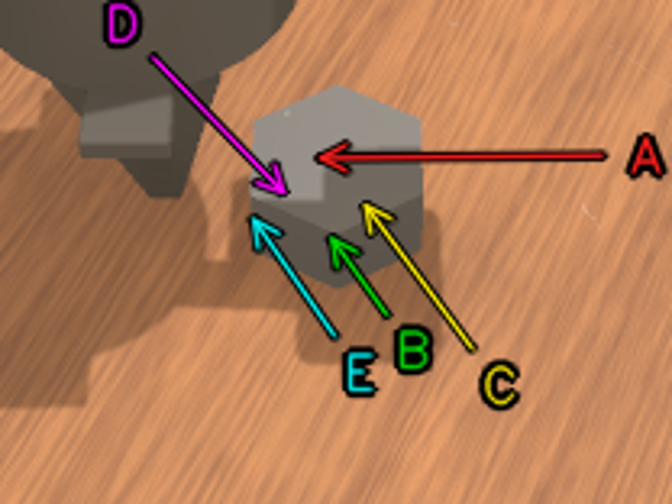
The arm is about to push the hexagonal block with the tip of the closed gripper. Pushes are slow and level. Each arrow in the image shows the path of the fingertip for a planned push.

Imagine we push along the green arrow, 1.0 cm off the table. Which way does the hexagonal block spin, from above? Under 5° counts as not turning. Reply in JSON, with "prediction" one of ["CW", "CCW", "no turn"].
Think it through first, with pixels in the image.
The push goes from (387, 315) to (332, 239).
In the image, it goes mostly up.
The center of mass is at (338, 185).
The push's line passes left of the center of mass.
Pushing up, left of the center of mass, turns it clockwise.
Answer: {"prediction": "CW"}
